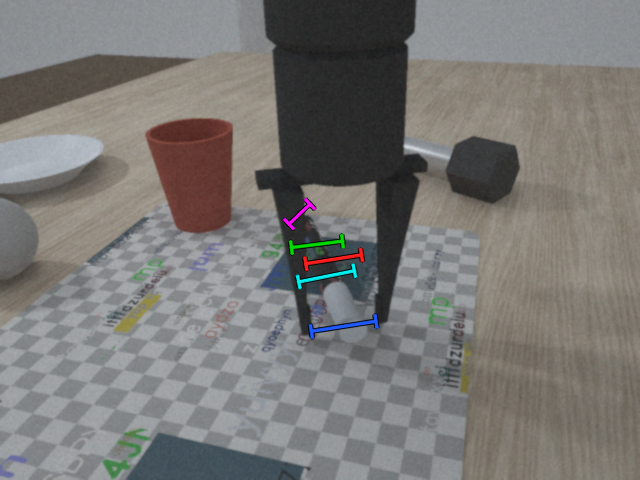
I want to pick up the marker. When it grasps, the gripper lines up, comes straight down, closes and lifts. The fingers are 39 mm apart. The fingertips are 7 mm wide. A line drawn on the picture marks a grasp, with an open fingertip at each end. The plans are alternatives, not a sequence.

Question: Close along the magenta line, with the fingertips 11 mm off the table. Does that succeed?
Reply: No

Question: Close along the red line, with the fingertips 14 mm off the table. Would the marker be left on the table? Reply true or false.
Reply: true
